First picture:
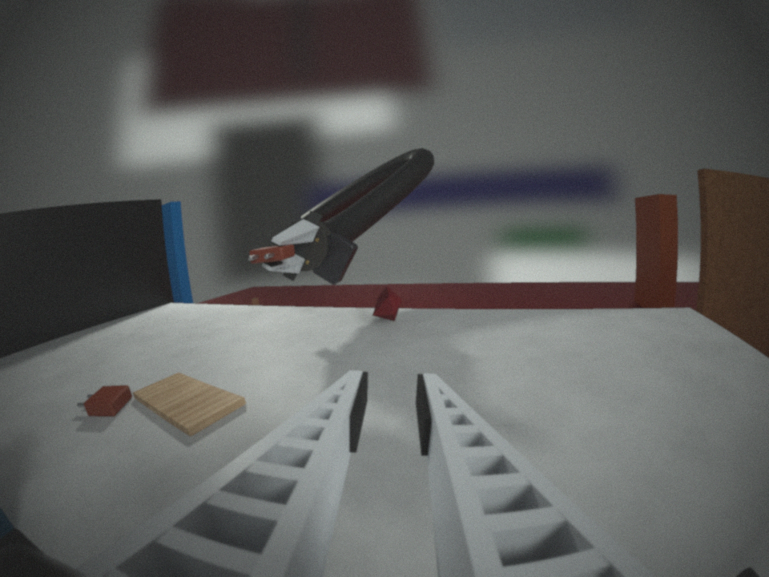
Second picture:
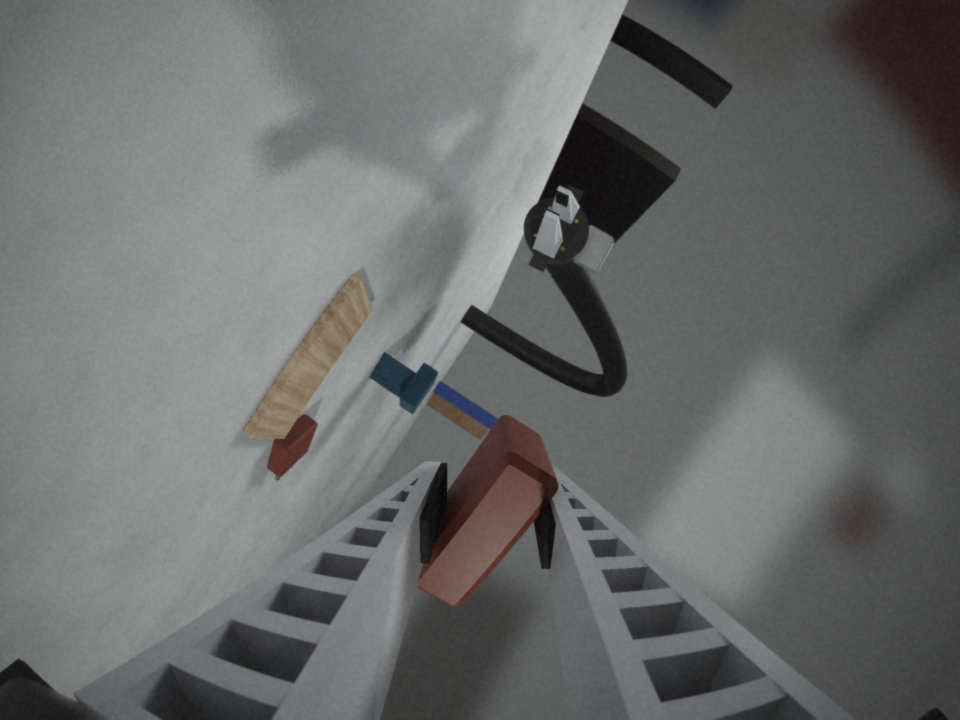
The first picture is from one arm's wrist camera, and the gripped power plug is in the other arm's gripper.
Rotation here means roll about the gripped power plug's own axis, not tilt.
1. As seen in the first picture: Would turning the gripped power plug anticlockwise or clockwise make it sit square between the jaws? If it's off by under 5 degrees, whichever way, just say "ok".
Clockwise
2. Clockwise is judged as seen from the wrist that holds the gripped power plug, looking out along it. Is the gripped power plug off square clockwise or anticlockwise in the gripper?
Clockwise
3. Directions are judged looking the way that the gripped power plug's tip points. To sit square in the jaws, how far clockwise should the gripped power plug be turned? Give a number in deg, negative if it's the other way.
-31
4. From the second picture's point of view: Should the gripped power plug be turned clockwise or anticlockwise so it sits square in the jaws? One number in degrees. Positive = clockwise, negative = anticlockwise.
-31
